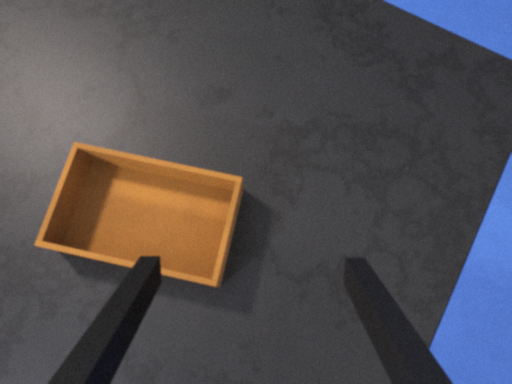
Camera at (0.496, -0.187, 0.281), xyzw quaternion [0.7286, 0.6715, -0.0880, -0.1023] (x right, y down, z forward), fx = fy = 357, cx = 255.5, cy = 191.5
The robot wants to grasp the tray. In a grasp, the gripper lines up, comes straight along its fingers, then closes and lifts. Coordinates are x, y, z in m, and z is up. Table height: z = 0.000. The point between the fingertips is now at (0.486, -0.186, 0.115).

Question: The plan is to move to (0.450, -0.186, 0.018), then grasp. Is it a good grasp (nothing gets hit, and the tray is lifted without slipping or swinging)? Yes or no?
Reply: Yes

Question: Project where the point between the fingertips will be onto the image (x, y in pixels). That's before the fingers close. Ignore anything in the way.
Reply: (249, 227)
